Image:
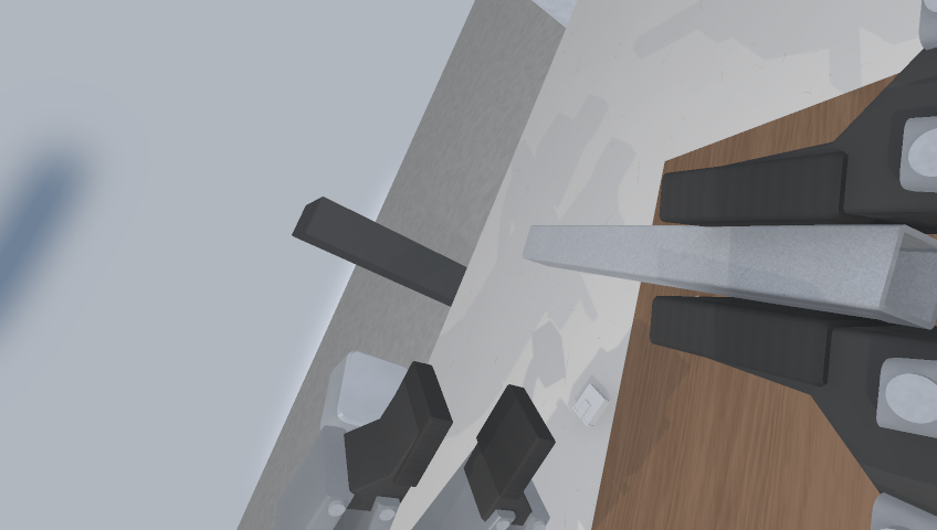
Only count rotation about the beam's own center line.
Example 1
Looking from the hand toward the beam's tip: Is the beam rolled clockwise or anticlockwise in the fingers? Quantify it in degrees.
Clockwise, 13 degrees
